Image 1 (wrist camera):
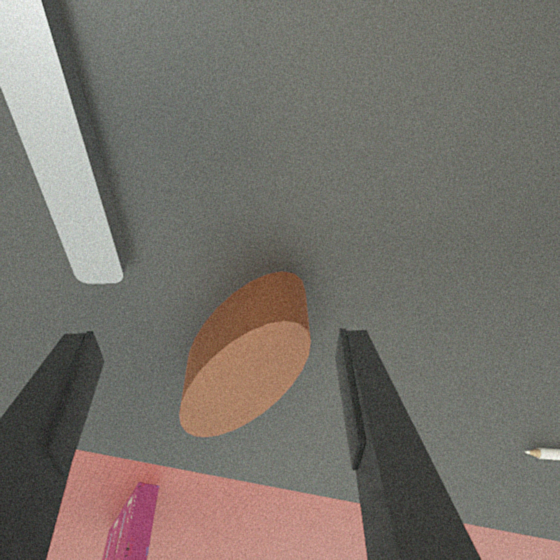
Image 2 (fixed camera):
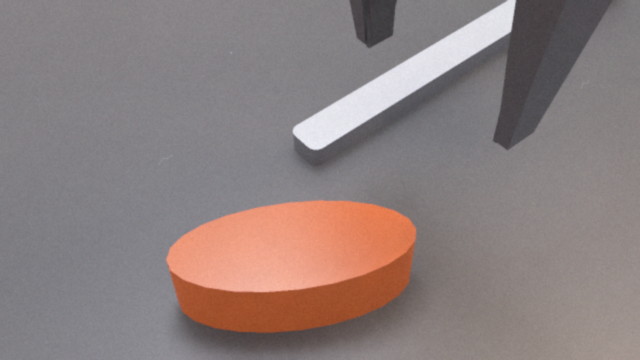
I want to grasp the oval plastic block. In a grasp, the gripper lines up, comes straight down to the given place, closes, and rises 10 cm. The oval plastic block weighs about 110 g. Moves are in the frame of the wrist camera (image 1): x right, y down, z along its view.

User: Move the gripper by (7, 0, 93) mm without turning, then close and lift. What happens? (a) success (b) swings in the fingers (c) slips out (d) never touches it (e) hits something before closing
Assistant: a
